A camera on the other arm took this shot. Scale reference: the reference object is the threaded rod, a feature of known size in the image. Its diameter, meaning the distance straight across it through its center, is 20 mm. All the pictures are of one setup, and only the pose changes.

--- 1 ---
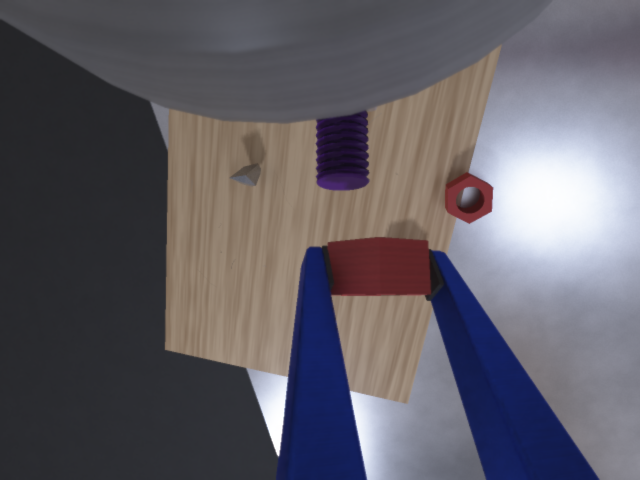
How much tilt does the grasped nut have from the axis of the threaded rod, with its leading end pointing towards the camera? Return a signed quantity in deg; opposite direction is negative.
0

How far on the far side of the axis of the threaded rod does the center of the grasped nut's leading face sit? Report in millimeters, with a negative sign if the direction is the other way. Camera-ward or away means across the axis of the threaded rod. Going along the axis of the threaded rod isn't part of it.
-4.7
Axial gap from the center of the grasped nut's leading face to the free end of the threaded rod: 23.3 mm

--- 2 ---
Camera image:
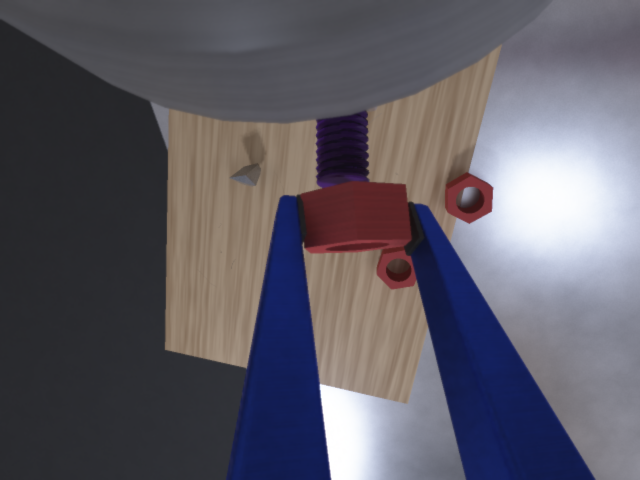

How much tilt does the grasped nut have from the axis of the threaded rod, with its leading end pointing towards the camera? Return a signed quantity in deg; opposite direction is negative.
1

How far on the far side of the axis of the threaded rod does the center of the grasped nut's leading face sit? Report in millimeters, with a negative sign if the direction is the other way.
-14.9
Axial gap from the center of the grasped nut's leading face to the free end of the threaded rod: 8.2 mm

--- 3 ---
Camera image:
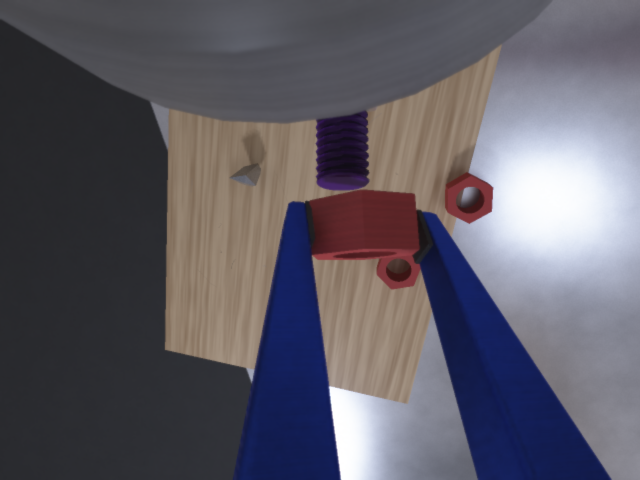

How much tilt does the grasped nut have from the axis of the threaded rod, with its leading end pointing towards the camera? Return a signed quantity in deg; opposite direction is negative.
1

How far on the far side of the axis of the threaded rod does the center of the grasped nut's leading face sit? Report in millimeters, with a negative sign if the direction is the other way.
-14.3
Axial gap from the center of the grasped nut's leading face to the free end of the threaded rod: 10.8 mm

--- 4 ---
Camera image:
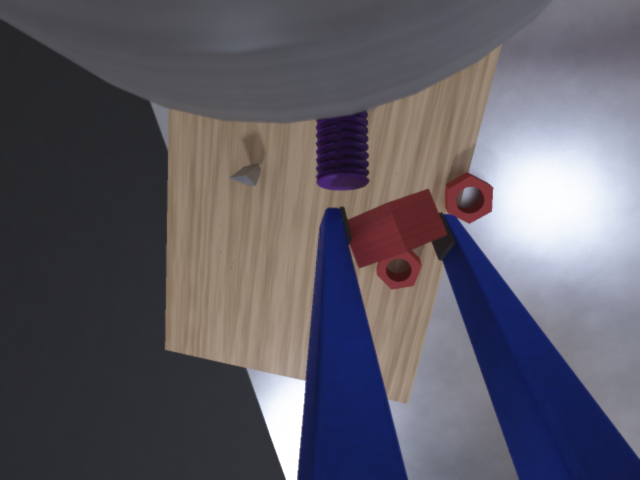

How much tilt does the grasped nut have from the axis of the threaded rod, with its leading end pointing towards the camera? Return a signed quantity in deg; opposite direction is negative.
8

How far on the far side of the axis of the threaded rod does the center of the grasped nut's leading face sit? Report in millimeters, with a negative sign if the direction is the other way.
2.9
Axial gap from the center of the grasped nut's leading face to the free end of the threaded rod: 8.7 mm
